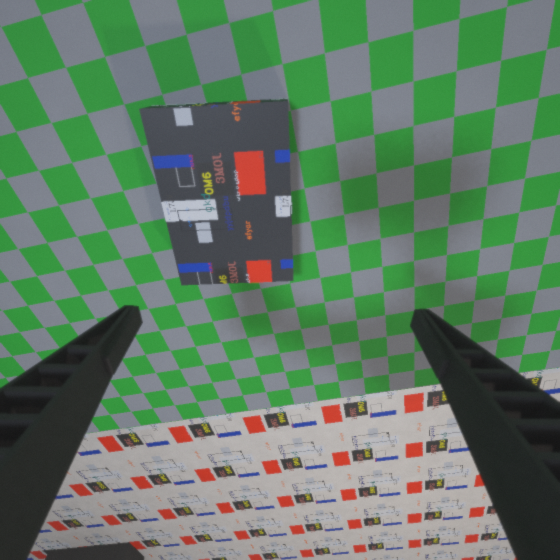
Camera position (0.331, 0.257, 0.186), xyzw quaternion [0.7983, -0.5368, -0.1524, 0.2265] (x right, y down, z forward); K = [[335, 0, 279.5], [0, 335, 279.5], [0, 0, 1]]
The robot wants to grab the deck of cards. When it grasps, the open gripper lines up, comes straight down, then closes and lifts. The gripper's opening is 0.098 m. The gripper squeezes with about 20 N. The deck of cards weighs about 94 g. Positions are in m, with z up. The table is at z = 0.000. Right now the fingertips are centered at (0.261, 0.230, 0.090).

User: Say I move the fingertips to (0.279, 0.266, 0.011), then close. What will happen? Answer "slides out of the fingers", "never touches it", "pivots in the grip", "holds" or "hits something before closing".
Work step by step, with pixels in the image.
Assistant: Open fingertips: (131, 174) and (321, 177)
Their height above the table: 0.011 m
Way in: clear.
The fingers overlap it by 0.007 m from their tips.
Width at the pads: 0.066 m
Once gripped, the pads press on it head-on.
Weight: about 94 g
Center of mass: (229, 200), 0.014 m horizontally from the middle of where it's gripped
The pads can hold that.
Answer: holds
